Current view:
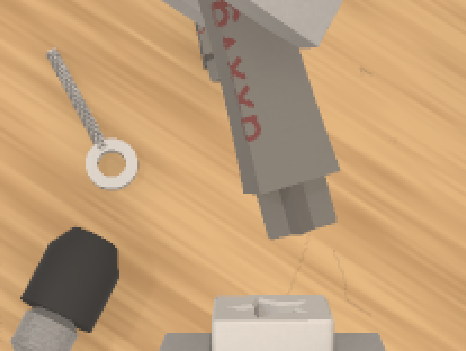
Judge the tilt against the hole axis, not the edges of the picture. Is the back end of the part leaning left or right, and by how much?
Left, 15.3°

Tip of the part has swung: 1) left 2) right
2

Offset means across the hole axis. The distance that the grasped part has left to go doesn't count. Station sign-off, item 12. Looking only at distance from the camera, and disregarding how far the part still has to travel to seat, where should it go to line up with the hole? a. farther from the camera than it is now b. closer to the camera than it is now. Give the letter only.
a

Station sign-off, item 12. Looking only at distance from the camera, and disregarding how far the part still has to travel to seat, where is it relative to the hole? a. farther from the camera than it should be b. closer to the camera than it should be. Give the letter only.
b

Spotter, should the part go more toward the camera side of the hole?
No

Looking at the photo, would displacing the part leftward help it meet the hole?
Yes
